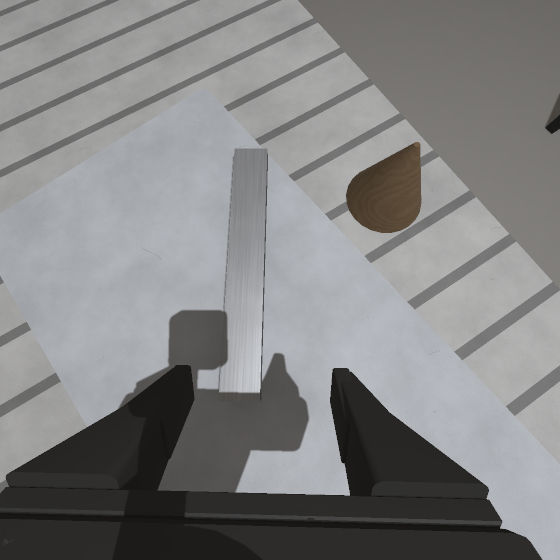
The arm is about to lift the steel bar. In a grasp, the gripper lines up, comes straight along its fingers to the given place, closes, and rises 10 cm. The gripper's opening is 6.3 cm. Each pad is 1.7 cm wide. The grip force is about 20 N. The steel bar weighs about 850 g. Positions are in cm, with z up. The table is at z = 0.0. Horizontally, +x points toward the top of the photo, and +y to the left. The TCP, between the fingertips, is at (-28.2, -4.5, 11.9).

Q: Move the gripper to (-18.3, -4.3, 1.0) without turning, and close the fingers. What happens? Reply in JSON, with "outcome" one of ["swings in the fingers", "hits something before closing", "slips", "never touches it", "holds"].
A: {"outcome": "hits something before closing"}

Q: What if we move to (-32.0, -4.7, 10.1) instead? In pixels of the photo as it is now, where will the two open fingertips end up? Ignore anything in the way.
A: (201, 463) and (331, 466)

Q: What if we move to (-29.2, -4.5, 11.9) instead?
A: (191, 407) and (332, 410)

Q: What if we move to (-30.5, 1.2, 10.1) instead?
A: (84, 429) and (210, 431)

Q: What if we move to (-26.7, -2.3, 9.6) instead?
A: (167, 350) and (282, 352)

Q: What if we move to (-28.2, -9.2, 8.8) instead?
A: (292, 378) and (405, 380)

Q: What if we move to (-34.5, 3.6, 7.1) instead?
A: (66, 494) and (177, 497)

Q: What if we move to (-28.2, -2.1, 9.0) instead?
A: (165, 378) and (279, 380)

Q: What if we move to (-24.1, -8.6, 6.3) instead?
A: (281, 313) and (375, 314)
